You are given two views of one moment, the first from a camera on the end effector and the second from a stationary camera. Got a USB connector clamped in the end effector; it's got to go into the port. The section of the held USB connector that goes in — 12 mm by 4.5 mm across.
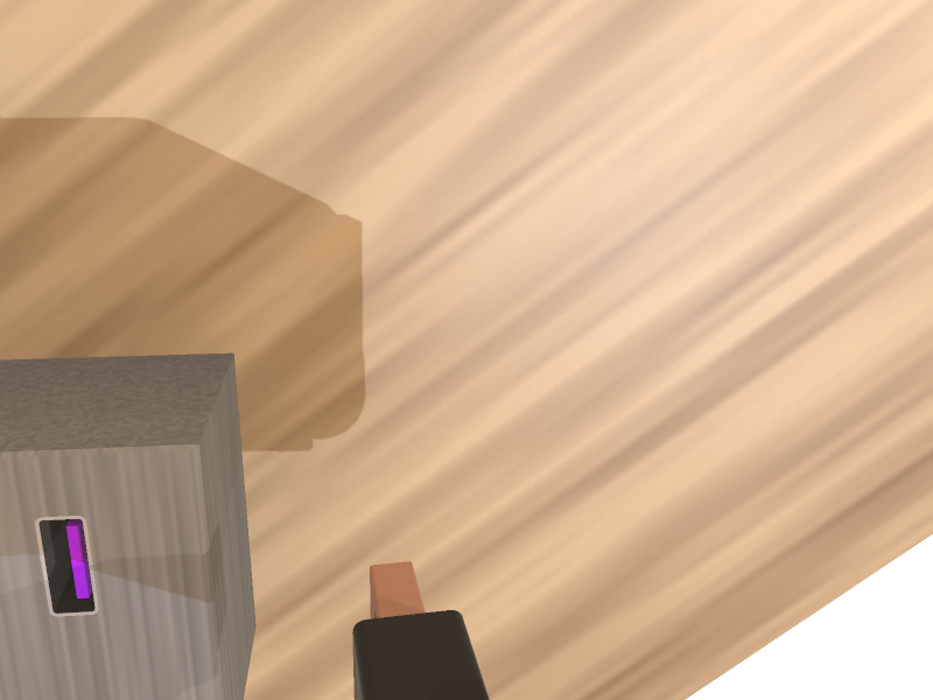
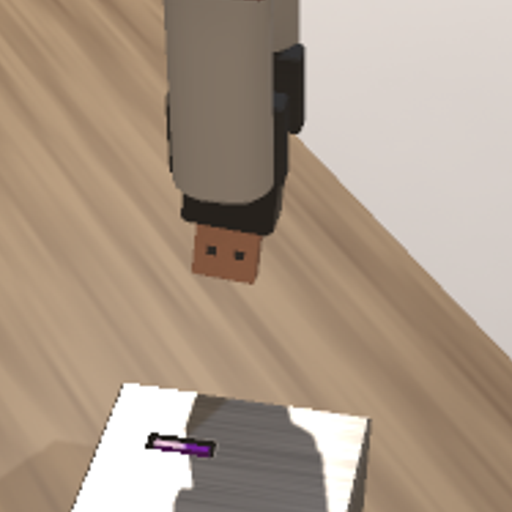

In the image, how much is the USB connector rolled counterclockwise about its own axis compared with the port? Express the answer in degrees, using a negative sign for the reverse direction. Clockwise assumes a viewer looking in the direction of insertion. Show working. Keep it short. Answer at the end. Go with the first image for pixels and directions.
Across its tip, its midline runs from (370, 611) to (411, 607)
Matched to the port, that would run from (370, 611) to (411, 606)
So it's rolled about 1° clockwise
=> -1
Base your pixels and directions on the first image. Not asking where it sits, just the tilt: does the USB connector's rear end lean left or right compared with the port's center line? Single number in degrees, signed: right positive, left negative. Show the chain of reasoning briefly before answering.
Tip at (391, 609)
10 mm back along its center line: (404, 671)
If it were straight, that would be at (394, 668)
The difference has a component of 10.7 px right
At about 10.07 px/mm, that's 10.7 / 10.07 = 1.1 mm
Its rear end leans asin(1.1 / 10) = 6° that way, so its tip points left
=> 6
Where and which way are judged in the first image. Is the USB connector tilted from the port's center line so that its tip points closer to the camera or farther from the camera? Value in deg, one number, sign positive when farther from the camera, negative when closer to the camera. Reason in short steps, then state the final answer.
Tip at (391, 609)
10 mm back along its center line: (404, 671)
If it were straight, that would be at (394, 668)
The difference has a component of 1.7 px farther from the camera
At about 8.84 px/mm, that's 1.7 / 8.84 = 0.2 mm
Its rear end leans asin(0.2 / 10) = 1° that way, so its tip points closer to the camera
=> -1
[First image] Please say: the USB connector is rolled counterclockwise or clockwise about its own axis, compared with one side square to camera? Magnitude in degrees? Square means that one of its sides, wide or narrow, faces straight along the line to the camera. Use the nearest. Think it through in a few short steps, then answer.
Across its tip, its midline runs from (370, 611) to (411, 607)
Square to the camera, that would run from (370, 614) to (411, 604)
So it's rolled about 10° clockwise
=> 10° clockwise
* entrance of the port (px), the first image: (67, 566)
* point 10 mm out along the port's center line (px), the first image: (40, 617)
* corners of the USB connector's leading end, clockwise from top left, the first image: (369, 563), (412, 559), (411, 652), (371, 657)
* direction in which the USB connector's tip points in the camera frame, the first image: [-0.21, -0.37, 0.91]
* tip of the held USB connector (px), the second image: (224, 274)
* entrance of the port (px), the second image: (180, 445)
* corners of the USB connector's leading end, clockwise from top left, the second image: (196, 262), (258, 274), (253, 285), (191, 273)
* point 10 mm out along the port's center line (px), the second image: (181, 400)
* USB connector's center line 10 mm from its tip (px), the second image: (229, 227)
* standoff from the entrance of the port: 12.2 mm
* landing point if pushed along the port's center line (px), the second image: (223, 326)
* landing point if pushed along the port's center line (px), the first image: (387, 550)
